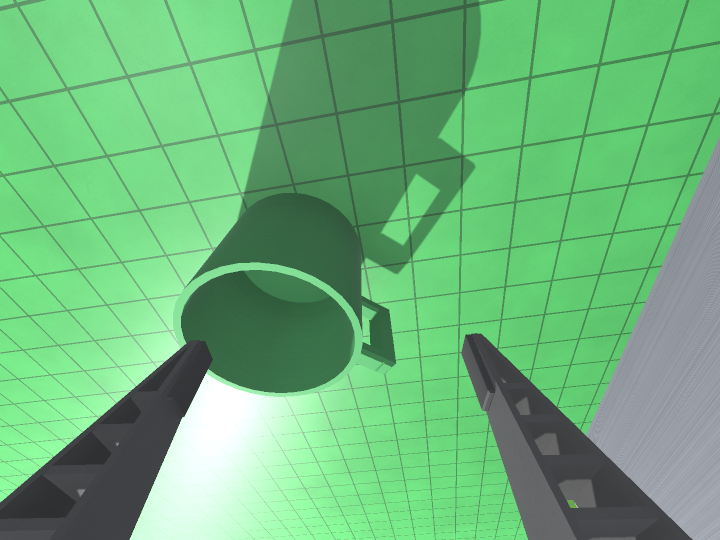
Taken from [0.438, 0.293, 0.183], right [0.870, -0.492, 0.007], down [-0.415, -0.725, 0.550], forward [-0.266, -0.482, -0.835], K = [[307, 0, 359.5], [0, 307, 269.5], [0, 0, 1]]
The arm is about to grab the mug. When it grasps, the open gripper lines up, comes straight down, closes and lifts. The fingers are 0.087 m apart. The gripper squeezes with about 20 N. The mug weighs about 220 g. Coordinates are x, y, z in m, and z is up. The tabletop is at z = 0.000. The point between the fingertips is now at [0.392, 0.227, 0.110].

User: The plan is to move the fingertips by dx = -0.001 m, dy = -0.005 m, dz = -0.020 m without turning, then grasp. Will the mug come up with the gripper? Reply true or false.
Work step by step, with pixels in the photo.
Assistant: Open fingertips: [236, 320] and [450, 314]
Their height above the table: 0.090 m
Way in: clear.
Between the pads: nothing. They close 0.009 m short of it.
Answer: false
